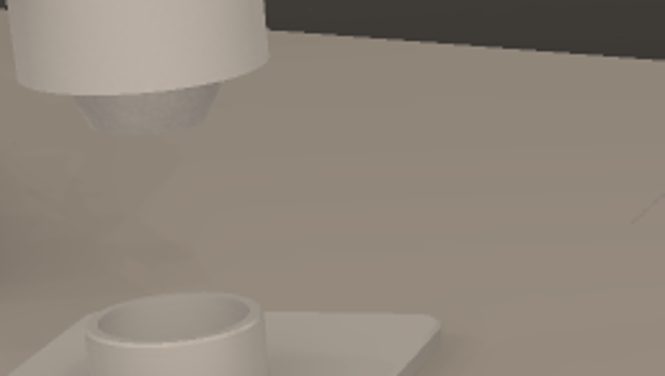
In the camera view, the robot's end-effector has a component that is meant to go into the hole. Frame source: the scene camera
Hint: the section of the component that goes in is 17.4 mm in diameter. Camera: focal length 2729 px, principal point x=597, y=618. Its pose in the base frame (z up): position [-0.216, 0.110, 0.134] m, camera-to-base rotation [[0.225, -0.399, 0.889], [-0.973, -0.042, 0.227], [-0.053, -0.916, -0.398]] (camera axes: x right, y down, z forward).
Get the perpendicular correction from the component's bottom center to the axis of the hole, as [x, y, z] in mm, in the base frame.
[0.0, 0.0, 0.0]
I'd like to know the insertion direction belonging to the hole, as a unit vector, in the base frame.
[0.00, 0.00, -1.00]
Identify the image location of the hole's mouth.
x=173, y=316
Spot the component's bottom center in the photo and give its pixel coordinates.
x=150, y=121
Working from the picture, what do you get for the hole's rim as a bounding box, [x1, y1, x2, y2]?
[97, 294, 249, 340]
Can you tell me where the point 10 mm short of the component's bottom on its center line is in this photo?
x=140, y=36
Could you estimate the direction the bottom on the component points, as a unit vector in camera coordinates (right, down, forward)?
[0.05, 0.92, 0.40]
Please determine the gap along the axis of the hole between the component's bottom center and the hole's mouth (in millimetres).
24.0 mm
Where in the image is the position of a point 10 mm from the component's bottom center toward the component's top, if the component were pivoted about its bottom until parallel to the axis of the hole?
x=140, y=36
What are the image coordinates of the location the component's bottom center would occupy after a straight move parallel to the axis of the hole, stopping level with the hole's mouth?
x=173, y=316
